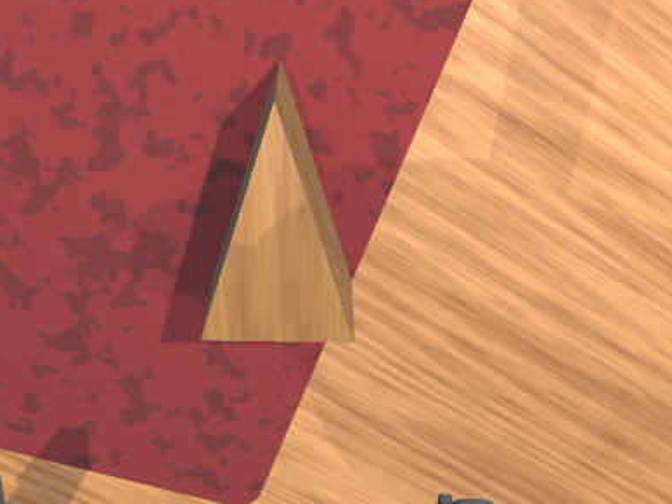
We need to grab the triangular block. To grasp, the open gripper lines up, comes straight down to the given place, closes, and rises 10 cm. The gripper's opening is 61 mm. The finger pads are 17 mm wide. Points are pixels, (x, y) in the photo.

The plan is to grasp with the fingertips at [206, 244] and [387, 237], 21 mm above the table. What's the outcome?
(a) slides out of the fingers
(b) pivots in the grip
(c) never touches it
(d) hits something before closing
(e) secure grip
e
